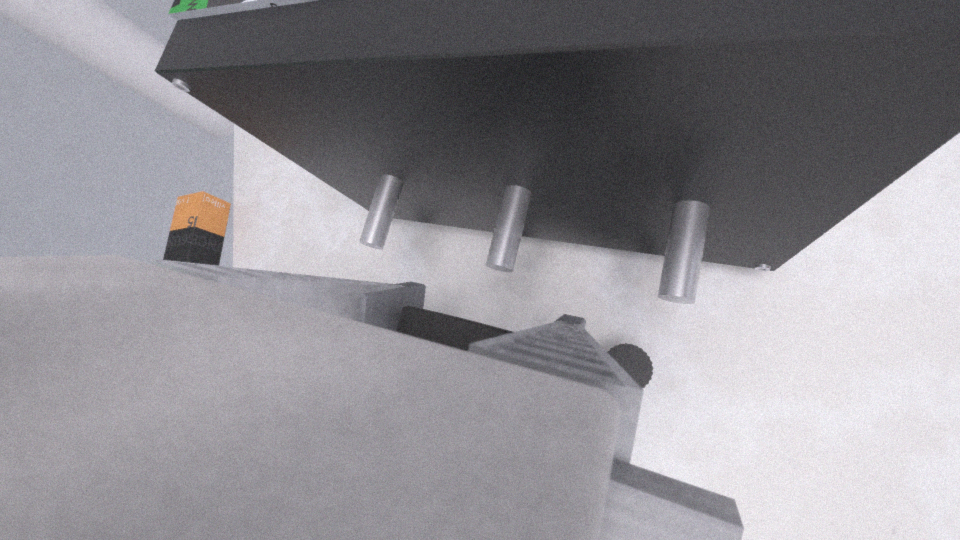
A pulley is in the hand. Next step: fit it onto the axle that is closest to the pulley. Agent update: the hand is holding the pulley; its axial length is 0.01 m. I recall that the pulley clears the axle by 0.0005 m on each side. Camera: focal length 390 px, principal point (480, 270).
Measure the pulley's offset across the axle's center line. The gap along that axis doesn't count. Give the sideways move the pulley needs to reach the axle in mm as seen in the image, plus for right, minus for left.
+2.0 mm

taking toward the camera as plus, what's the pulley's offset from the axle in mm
-3.8 mm

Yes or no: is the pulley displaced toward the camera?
No

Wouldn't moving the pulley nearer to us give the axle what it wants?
Yes
